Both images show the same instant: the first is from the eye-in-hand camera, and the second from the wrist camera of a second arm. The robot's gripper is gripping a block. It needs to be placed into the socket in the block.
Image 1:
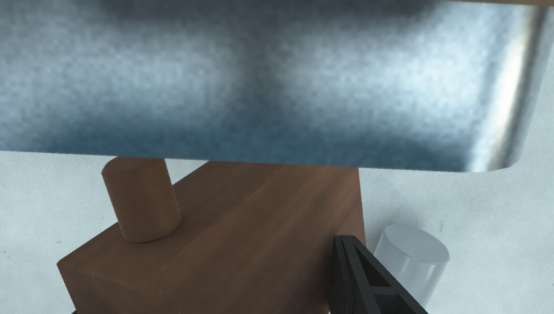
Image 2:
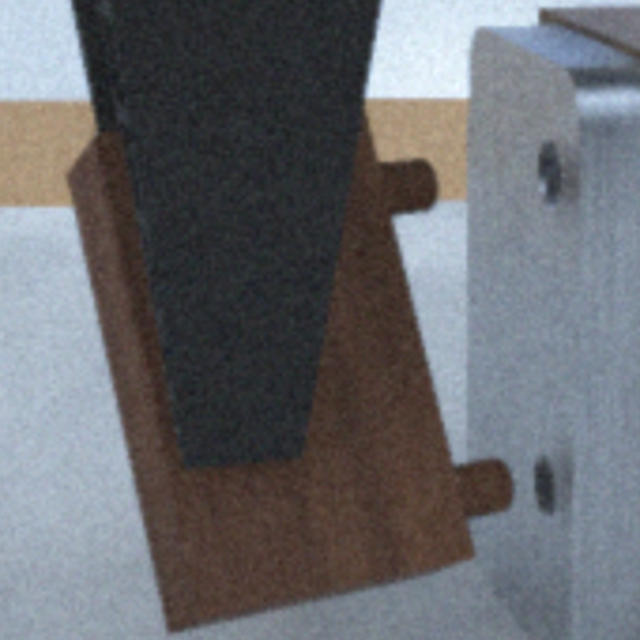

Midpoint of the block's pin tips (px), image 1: (232, 105)
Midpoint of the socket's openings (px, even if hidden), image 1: (335, 72)
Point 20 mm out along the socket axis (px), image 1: (323, 187)
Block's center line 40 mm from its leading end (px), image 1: (271, 292)
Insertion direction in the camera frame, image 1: [0.05, -0.93, -0.37]
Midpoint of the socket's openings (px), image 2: (547, 334)
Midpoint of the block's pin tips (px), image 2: (465, 332)
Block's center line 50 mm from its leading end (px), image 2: (132, 385)
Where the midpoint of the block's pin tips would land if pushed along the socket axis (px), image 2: (512, 328)
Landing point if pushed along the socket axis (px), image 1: (233, 62)
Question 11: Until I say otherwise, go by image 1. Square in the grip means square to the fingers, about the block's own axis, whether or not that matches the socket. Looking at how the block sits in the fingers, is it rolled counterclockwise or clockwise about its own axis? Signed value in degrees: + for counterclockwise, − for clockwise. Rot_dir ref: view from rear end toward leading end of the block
30
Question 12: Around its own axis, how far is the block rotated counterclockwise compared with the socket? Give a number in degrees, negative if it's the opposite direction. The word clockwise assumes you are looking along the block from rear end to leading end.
30
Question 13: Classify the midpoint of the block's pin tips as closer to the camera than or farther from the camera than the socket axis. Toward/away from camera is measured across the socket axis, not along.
Farther
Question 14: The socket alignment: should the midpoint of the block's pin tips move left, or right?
Right
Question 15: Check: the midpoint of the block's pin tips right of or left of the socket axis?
Left
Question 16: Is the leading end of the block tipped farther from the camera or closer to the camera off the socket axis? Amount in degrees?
Closer, 1°
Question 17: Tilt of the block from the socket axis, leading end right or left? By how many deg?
Left, 12°
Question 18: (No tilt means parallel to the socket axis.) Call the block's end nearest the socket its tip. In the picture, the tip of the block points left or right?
left
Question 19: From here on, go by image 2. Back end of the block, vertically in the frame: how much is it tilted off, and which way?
4°, down
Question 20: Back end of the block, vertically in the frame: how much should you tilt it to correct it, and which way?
4°, up
